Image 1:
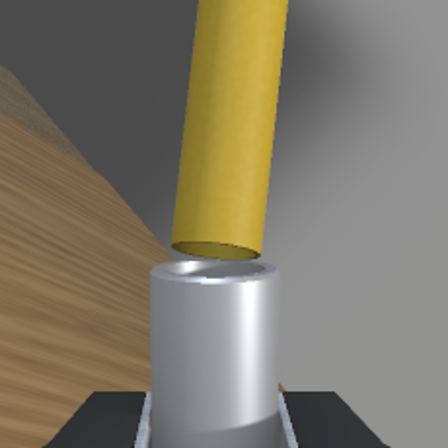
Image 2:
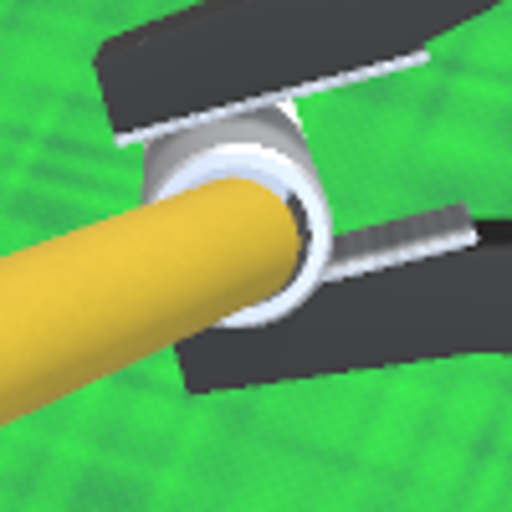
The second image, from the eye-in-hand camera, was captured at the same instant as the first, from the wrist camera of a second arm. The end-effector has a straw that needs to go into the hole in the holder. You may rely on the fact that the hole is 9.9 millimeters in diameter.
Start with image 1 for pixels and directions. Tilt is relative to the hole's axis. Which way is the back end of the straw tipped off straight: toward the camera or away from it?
The back end is tipped away from the camera.
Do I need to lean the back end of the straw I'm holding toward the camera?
Yes.
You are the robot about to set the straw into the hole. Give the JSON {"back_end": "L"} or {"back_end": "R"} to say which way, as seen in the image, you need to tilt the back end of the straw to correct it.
{"back_end": "L"}
